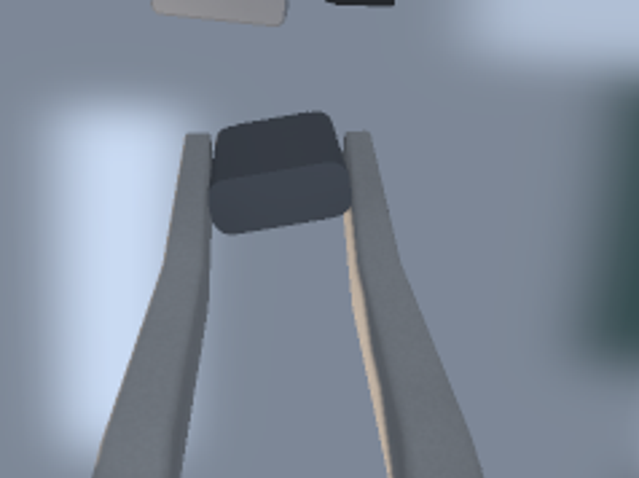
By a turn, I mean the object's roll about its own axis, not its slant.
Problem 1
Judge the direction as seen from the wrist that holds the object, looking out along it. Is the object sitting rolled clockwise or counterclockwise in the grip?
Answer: Counterclockwise
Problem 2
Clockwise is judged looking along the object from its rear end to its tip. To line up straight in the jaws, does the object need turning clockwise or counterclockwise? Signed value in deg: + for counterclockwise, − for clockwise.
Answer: -10
